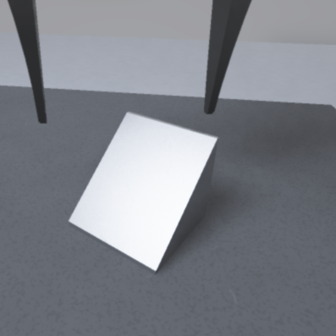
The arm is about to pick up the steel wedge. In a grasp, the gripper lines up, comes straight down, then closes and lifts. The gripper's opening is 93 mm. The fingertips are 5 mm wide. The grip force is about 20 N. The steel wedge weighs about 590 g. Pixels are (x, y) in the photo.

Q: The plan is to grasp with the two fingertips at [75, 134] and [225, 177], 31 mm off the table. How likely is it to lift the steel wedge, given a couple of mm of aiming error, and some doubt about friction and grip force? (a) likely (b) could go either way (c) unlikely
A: a
